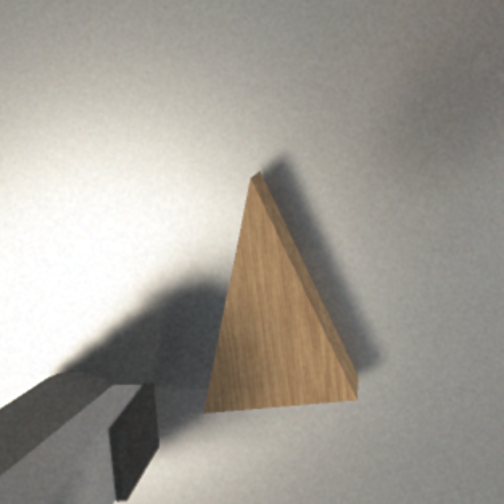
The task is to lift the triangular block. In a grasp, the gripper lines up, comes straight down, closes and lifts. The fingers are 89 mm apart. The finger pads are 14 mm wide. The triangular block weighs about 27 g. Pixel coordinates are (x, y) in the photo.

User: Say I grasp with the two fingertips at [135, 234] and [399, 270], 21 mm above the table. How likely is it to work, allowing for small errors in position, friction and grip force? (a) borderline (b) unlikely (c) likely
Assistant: a
